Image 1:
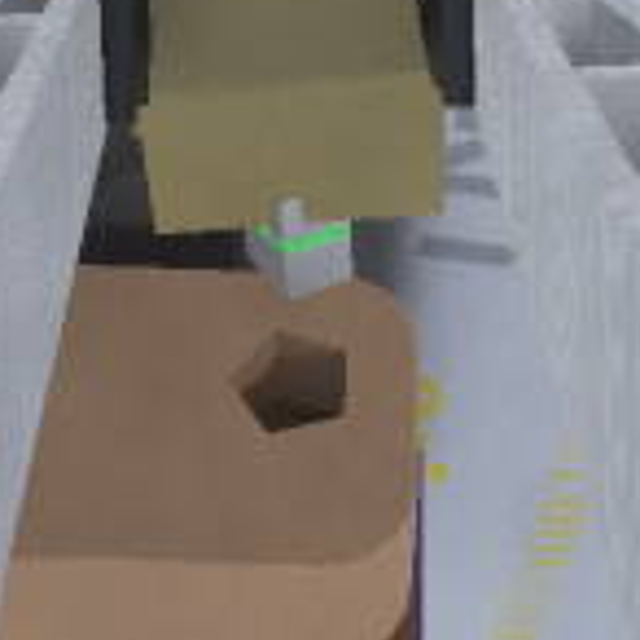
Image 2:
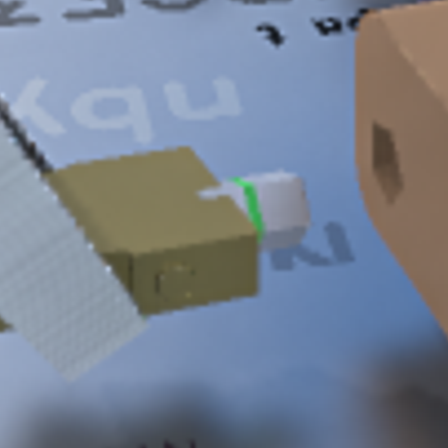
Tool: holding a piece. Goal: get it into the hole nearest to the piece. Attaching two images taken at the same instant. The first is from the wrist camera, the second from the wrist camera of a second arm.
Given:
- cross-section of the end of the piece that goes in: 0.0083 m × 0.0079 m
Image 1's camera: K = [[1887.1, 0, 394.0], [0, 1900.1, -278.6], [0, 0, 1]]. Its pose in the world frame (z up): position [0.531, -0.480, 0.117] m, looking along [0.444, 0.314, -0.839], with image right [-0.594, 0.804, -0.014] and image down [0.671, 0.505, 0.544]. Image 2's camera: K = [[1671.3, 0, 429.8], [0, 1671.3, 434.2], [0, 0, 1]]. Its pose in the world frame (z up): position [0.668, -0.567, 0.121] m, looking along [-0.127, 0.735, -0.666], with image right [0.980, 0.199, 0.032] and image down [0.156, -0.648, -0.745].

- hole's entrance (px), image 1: (292, 380)
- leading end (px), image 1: (305, 255)
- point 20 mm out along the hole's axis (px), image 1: (295, 199)
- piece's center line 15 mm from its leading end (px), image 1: (294, 124)
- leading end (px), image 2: (296, 205)
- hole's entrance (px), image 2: (385, 163)
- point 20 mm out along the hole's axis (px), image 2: (209, 198)
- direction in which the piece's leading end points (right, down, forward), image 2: [0.89, -0.21, 0.40]
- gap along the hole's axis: 10 mm
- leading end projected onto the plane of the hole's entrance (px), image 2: (383, 188)
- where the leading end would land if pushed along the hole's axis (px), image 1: (303, 343)
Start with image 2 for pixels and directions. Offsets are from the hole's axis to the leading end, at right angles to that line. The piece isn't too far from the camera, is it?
Yes, it is.
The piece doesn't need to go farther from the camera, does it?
No, it doesn't.
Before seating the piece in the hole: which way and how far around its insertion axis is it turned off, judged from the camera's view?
counterclockwise 5°
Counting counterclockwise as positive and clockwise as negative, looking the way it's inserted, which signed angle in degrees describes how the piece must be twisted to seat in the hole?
-5°
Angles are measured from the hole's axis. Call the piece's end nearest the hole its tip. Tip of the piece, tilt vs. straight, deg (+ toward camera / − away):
-5°
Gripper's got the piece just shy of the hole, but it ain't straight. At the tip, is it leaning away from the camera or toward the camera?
Away
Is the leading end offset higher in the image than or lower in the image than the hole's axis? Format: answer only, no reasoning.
lower
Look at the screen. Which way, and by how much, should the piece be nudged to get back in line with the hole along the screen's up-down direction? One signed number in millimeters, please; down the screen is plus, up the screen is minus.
-3 mm
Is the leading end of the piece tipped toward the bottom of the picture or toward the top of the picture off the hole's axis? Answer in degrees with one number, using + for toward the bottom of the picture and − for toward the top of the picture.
+2
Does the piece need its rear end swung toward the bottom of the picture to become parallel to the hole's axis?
yes
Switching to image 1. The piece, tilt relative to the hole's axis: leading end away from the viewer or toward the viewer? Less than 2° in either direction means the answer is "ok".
away
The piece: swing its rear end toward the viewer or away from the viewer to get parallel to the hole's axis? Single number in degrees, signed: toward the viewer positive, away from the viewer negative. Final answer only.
-4
